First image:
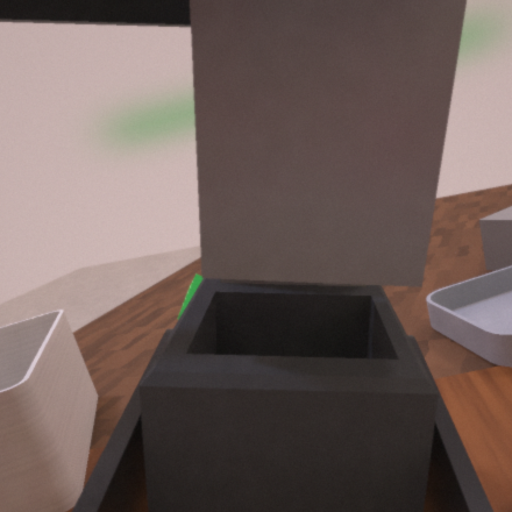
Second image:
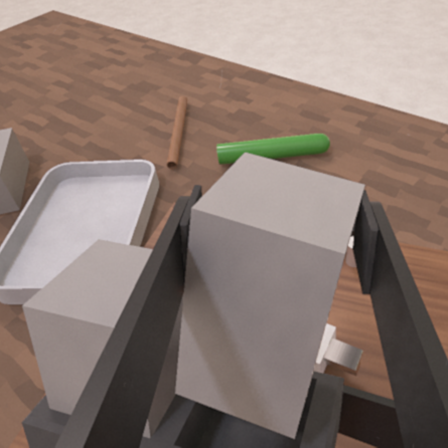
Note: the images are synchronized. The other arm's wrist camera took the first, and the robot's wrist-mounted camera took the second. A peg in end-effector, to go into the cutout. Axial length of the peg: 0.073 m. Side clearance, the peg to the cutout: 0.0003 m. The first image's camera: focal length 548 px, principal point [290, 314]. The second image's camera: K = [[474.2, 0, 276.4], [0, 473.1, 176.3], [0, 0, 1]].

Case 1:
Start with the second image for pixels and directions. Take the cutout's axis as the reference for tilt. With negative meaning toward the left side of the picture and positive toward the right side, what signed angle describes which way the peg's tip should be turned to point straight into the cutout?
+8°
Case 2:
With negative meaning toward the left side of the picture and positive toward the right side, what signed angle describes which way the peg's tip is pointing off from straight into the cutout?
-8°
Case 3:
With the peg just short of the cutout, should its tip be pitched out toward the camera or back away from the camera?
Out toward the camera
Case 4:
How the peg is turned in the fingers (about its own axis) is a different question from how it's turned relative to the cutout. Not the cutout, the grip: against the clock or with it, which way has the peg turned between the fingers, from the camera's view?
with
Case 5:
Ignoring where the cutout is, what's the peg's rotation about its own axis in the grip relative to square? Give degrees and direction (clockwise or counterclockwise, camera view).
15° clockwise
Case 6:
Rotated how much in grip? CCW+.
-15°
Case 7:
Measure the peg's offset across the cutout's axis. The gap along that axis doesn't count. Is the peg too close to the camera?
No.
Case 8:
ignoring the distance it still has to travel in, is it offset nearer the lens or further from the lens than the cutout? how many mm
further from the lens, 3.3 mm
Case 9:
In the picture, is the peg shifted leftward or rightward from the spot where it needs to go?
It's shifted rightward.
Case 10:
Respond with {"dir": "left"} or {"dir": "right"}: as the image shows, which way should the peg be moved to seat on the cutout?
{"dir": "left"}
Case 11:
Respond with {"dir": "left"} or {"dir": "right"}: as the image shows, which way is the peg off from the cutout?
{"dir": "right"}
